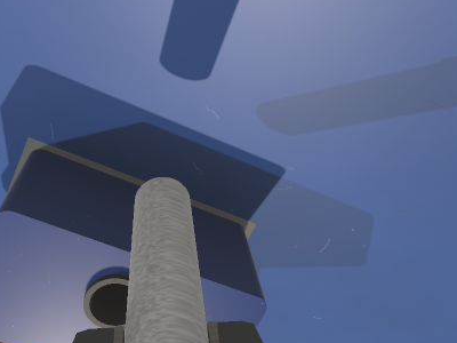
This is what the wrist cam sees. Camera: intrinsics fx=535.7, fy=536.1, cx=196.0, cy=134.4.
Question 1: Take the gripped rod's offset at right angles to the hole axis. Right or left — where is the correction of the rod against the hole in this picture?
Left

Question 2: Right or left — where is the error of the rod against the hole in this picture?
Right

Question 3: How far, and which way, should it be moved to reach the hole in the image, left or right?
12.6 mm left

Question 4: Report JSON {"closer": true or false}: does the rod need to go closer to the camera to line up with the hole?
{"closer": false}

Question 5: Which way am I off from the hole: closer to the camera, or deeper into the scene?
Closer to the camera.

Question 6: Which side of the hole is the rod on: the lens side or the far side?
the lens side
